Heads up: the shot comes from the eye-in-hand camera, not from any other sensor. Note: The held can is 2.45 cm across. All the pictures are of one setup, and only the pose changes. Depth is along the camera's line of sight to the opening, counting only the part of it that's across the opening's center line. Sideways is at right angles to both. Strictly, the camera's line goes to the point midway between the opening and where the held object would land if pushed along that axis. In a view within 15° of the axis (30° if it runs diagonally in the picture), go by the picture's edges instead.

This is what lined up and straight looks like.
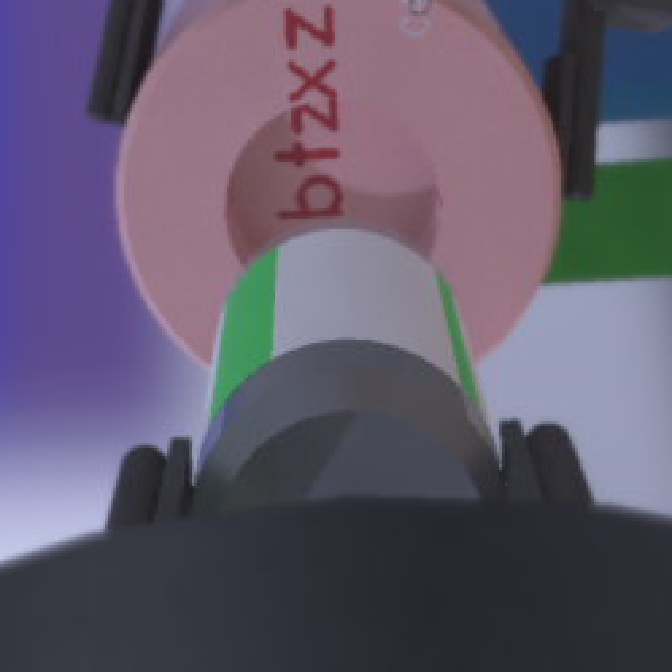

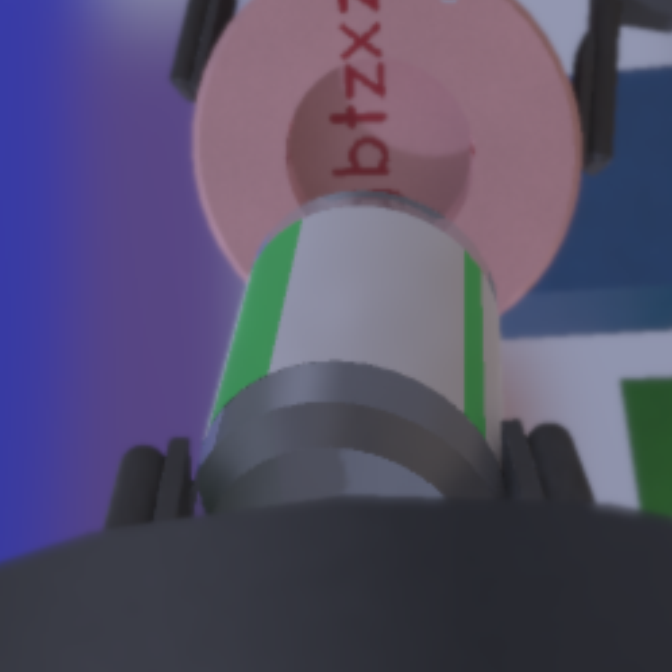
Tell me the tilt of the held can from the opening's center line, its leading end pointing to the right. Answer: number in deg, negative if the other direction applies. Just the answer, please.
3
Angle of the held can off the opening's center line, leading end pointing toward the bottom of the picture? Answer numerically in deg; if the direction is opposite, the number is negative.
-21

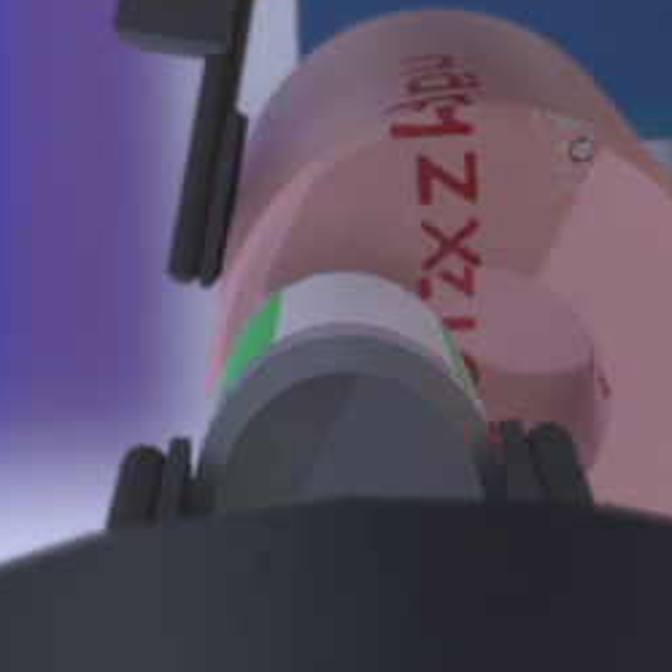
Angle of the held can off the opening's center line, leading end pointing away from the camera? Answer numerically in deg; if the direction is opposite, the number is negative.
15

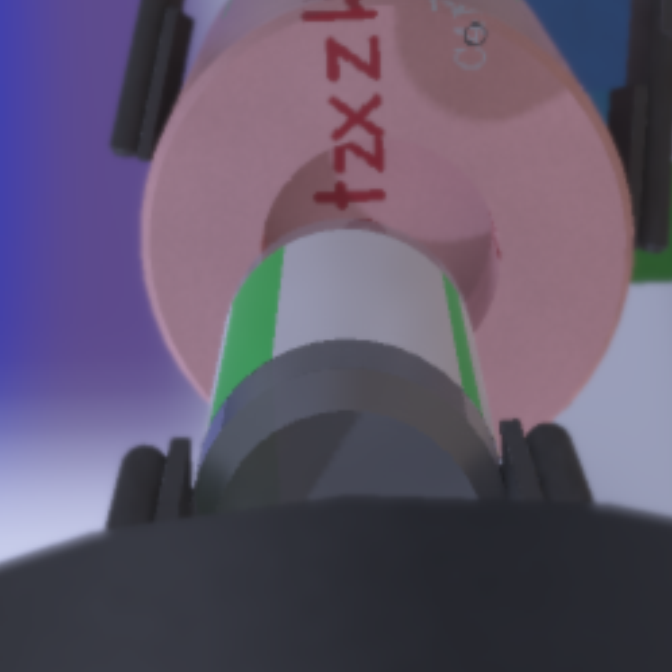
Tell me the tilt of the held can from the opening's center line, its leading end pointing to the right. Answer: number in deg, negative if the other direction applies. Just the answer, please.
0
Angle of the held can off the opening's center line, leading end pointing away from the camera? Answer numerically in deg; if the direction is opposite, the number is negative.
0

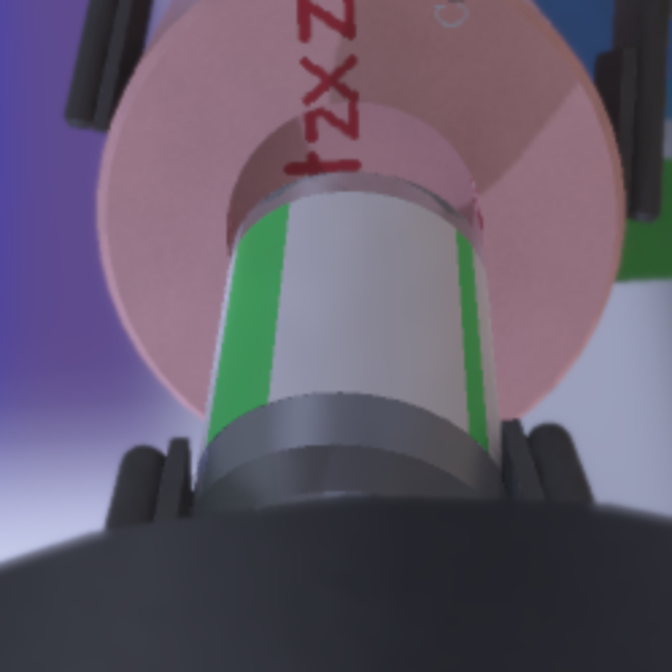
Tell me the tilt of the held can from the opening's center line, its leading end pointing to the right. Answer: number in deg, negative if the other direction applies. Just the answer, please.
6
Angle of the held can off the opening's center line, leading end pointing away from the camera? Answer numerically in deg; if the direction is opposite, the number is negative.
-23

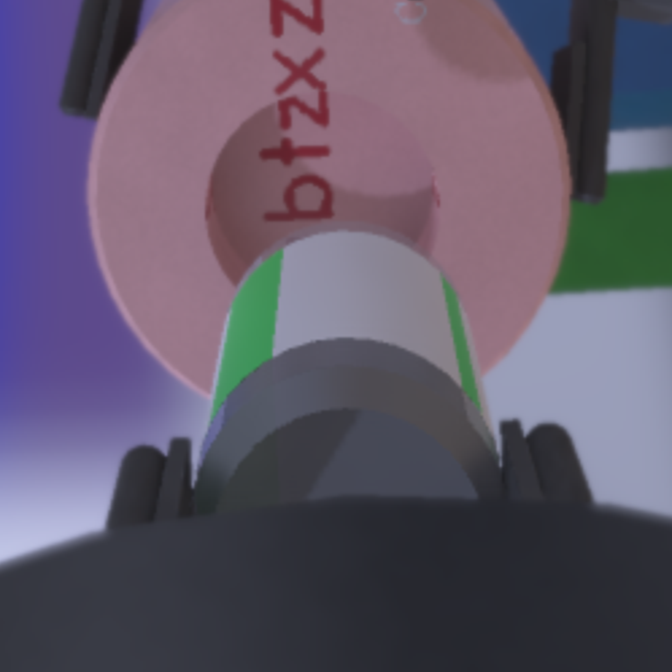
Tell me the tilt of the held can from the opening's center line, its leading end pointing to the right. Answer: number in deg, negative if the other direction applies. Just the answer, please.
1
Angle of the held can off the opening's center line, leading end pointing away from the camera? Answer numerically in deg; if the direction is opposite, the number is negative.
1

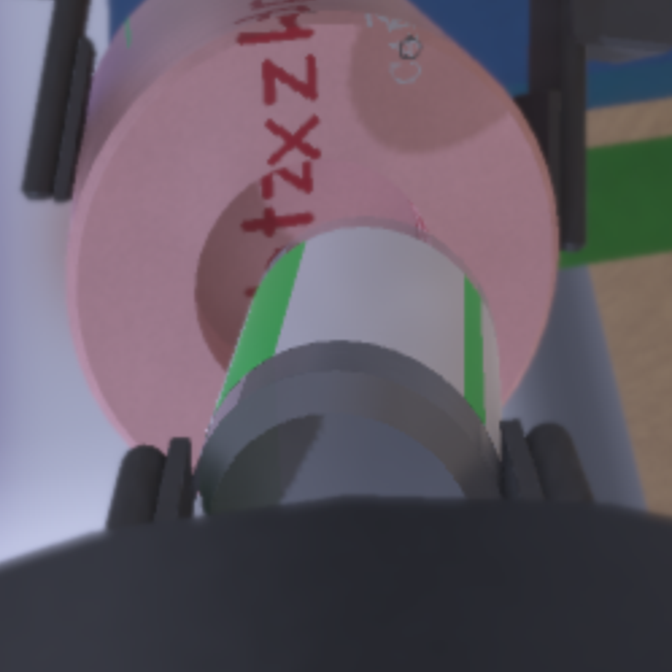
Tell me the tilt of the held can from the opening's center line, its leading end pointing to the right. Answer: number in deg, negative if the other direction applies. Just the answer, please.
17

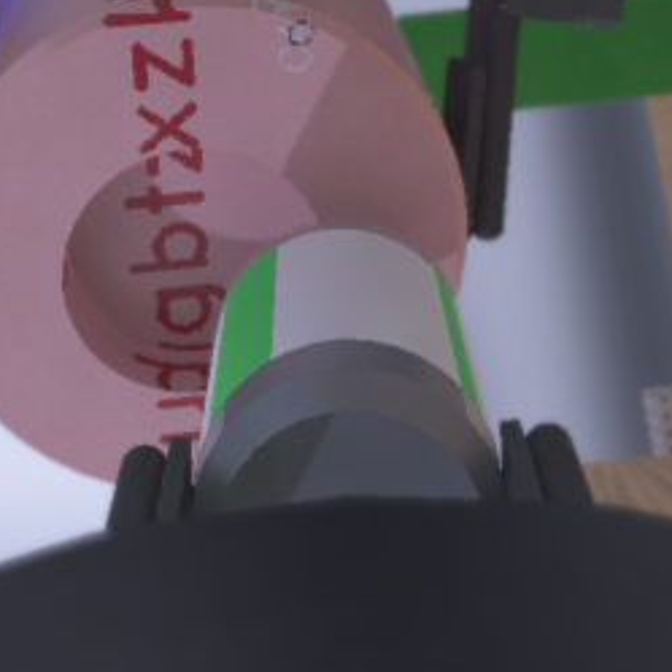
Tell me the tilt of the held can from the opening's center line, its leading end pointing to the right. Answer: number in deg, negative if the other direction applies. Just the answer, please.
5
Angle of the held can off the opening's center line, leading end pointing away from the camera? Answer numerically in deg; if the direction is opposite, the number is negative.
8
